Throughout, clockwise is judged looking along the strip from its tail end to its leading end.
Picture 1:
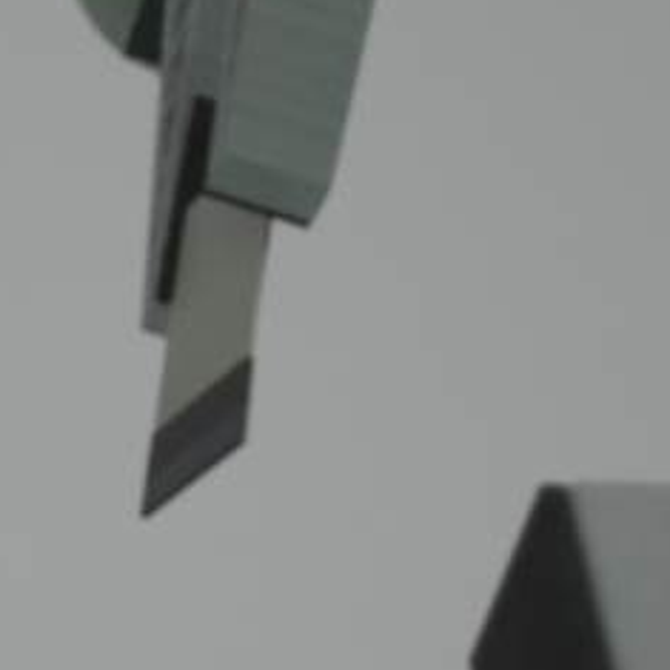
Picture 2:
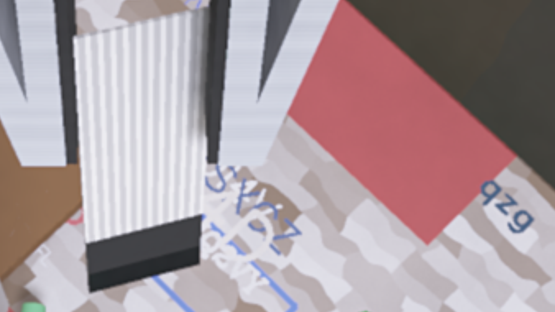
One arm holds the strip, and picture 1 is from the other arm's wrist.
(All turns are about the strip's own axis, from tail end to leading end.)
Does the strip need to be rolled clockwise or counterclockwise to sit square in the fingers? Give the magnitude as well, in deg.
18 deg clockwise
